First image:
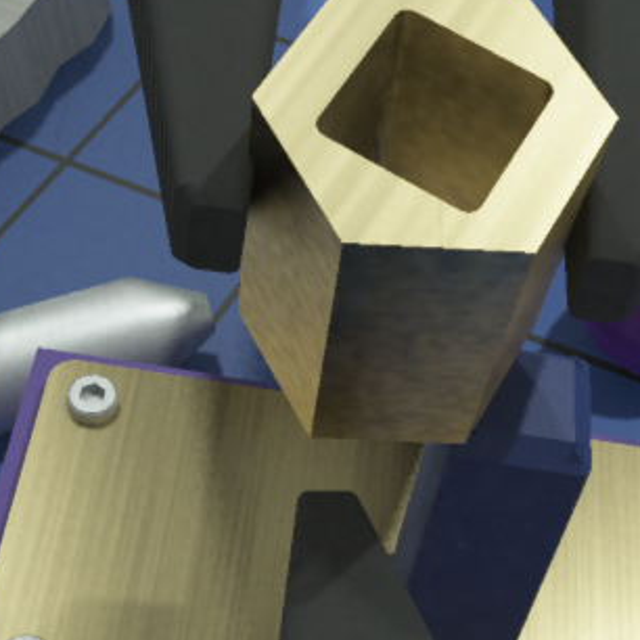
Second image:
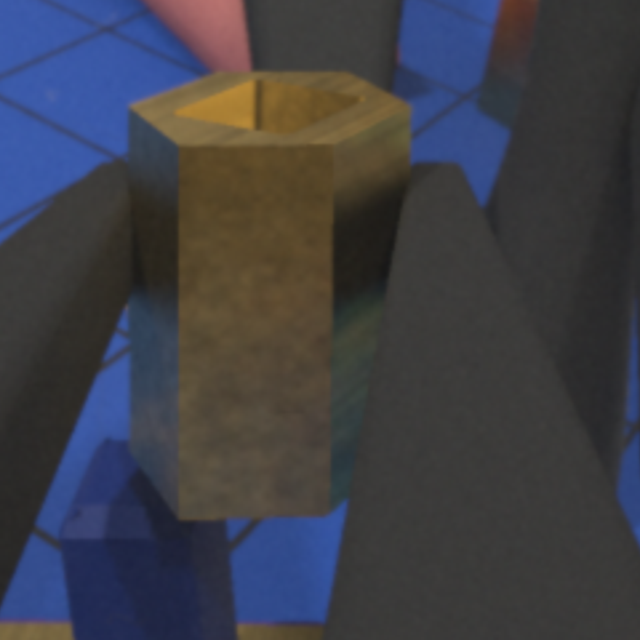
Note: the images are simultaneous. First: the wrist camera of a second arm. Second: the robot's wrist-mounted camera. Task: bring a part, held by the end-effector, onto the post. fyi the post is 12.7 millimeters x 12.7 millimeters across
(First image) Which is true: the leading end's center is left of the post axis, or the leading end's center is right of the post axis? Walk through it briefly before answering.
Leading end at (387, 320), post at (526, 393)
Gap along the axis ≈ 4.5 mm
Pushed straight on, it lands at (379, 351)
Its miss has a component of 152.5 px left
Scale that way ≈ 11.25 px/mm
Offset = 152.5 / 11.25 = 13.6 mm
Answer: Left
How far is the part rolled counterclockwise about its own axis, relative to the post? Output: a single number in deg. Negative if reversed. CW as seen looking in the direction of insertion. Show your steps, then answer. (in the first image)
Across its leading end, its midline runs from (278, 258) to (500, 384)
Matched to the post, that would run from (259, 302) to (514, 338)
So it's rolled about 24° clockwise
Answer: -24
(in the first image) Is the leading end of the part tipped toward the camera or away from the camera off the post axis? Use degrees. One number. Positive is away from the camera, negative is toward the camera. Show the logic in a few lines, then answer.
If it were straight, the part would be seen about 39° from end-on
It's seen about 27° from end-on
Its tail end leans 39 - 27 = 12° toward the camera, so its leading end points away from the camera
Answer: +12
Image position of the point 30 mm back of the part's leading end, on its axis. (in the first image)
(430, 134)
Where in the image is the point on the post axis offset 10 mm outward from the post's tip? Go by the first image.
(551, 324)
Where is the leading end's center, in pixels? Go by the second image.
(268, 451)
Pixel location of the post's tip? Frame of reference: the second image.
(140, 472)
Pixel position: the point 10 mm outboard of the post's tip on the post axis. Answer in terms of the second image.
(130, 386)
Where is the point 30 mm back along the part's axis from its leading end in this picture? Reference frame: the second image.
(270, 143)
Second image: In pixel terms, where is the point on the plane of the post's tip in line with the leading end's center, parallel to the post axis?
(271, 489)
